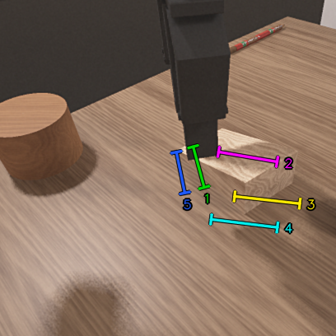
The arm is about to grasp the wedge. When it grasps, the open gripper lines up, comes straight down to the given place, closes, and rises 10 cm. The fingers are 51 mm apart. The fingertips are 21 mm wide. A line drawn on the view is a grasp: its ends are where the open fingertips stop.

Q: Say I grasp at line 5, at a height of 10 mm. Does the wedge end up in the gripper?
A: No
